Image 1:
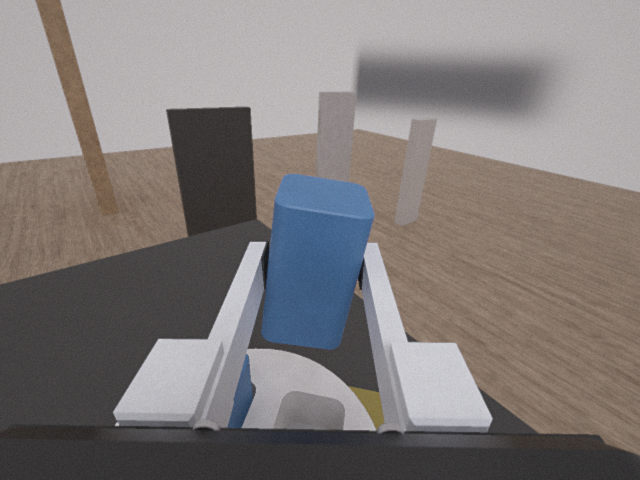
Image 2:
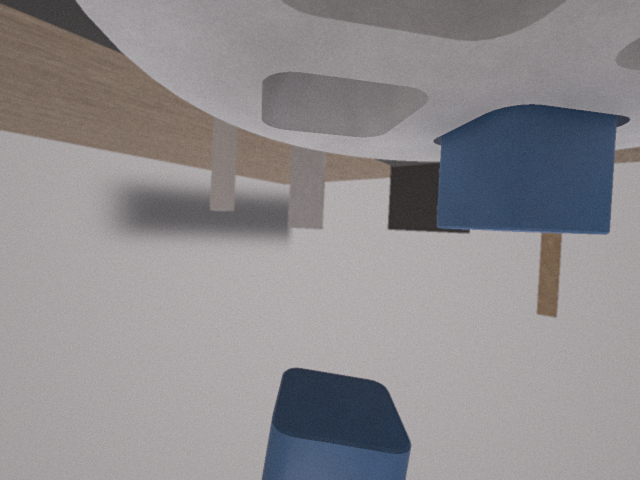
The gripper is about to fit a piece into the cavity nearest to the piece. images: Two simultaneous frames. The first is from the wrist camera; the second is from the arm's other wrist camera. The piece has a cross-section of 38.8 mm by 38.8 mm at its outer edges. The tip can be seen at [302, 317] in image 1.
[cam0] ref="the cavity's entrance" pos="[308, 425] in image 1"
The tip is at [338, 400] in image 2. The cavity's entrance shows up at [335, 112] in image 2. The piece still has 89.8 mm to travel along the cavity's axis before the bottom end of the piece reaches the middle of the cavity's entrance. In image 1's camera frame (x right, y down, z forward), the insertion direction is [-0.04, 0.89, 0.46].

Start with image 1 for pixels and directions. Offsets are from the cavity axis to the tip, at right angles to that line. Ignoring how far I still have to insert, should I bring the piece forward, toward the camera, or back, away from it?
I should bring it forward.

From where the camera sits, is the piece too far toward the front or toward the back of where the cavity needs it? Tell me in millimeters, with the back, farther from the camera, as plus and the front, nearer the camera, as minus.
+2.4 mm

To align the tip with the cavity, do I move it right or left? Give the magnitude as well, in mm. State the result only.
5.4 mm right

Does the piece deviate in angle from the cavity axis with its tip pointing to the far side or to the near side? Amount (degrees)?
1° to the far side

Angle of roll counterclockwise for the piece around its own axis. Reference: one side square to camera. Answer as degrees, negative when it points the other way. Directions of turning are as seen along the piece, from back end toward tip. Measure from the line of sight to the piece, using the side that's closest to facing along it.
4

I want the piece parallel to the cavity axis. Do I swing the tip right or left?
right

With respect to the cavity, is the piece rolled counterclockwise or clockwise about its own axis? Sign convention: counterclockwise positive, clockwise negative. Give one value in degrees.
10

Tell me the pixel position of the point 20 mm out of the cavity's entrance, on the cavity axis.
[309, 406]

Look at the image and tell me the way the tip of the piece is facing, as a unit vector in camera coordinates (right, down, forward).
[-0.16, 0.87, 0.46]

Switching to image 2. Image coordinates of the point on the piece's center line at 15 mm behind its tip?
[330, 447]

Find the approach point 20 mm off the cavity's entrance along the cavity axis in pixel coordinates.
[332, 178]

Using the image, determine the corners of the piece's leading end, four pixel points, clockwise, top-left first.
[286, 365], [384, 381], [414, 452], [271, 428]

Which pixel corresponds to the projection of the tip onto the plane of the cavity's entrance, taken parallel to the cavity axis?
[352, 116]

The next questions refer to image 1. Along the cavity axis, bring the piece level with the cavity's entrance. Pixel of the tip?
[300, 421]
